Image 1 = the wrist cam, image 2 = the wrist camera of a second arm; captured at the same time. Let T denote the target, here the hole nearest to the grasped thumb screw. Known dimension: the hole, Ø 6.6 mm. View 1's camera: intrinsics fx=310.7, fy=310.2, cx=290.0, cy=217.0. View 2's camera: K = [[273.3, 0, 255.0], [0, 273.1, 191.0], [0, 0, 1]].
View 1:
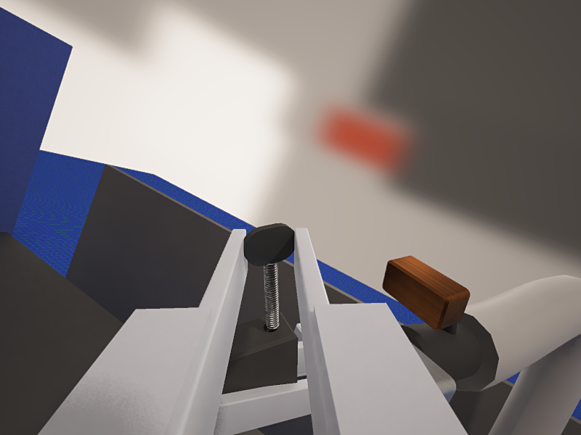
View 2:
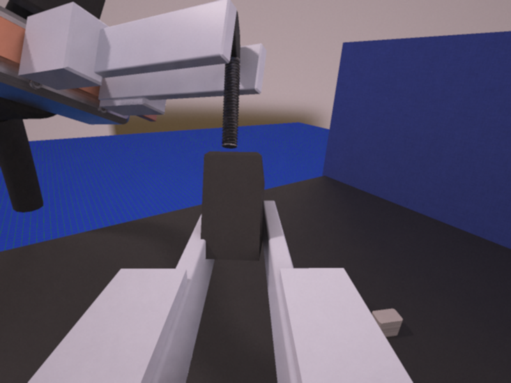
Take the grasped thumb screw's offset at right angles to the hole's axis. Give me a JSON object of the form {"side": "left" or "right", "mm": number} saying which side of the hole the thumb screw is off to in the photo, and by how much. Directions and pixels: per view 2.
{"side": "left", "mm": 3}
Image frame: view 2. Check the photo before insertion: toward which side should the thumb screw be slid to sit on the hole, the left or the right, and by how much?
The right, 3 mm
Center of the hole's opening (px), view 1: (270, 327)
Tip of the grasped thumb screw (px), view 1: (272, 325)
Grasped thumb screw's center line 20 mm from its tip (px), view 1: (271, 287)
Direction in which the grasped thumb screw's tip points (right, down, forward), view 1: [0.01, 0.92, 0.38]
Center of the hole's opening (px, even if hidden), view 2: (236, 156)
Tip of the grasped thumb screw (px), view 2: (229, 146)
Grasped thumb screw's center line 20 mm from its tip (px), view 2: (231, 94)
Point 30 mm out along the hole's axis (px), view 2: (239, 77)
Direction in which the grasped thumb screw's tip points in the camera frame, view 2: [-0.03, 1.00, -0.08]
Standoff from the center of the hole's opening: 3 mm
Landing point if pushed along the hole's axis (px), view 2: (229, 156)
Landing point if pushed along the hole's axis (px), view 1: (272, 331)
